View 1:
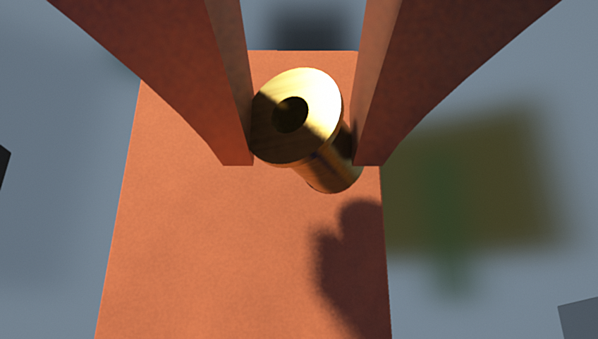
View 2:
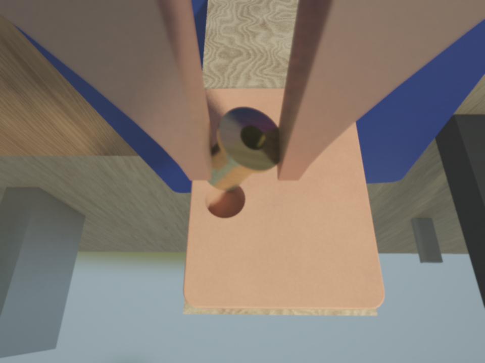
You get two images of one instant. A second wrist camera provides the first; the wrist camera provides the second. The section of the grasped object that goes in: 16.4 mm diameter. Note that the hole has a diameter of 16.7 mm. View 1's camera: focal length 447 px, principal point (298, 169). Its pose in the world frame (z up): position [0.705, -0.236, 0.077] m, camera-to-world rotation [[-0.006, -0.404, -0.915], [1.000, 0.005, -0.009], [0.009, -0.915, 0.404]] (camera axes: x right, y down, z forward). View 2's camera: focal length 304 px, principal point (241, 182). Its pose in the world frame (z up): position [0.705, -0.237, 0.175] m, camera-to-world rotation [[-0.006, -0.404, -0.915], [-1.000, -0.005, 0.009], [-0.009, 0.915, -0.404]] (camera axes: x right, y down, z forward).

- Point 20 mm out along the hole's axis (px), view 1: (334, 133)
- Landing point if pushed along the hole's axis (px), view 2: (225, 186)
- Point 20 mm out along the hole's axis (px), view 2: (222, 178)
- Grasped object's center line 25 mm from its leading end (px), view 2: (252, 138)
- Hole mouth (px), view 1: (329, 166)
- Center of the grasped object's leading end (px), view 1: (334, 162)
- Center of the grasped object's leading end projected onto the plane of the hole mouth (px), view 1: (330, 185)
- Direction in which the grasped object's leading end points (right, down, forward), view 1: [0.42, 0.37, 0.83]
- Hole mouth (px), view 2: (225, 199)

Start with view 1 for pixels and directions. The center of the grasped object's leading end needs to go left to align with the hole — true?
Yes

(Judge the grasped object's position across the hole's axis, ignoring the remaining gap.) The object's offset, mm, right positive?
1 mm
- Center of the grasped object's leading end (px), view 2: (223, 170)
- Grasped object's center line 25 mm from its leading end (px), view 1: (290, 115)

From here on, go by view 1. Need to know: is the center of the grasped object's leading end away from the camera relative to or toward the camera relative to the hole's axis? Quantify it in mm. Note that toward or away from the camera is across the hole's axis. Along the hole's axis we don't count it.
Toward, 6 mm

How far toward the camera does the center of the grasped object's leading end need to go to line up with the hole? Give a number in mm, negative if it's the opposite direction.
-6

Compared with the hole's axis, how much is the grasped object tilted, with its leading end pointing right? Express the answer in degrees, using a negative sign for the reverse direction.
+24

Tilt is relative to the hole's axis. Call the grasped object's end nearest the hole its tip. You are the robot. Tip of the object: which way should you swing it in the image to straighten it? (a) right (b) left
b

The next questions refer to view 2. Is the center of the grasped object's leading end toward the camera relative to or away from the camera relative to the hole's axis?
Away
